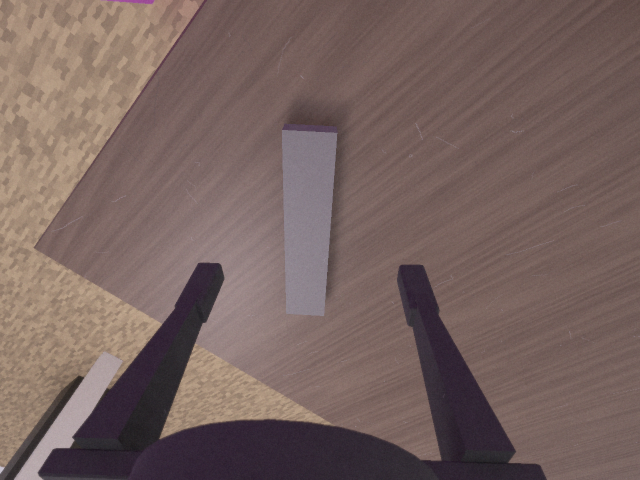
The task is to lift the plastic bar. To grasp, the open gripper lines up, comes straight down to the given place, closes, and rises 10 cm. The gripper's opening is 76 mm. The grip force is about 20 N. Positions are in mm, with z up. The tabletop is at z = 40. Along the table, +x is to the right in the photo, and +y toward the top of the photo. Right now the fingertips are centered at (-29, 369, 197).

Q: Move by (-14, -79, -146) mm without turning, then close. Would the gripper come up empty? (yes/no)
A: no

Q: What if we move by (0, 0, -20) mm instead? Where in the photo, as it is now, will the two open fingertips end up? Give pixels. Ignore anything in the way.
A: (235, 244) and (390, 246)

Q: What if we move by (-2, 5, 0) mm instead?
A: (216, 261) and (394, 263)

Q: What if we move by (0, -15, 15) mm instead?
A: (219, 320) and (398, 323)

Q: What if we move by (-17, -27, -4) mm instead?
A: (201, 306) and (354, 308)

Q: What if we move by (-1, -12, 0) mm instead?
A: (225, 290) and (391, 292)

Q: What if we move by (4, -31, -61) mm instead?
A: (264, 247) and (382, 248)

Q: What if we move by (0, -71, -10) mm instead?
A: (249, 352) and (378, 354)

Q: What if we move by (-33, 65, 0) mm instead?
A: (89, 117) and (320, 115)
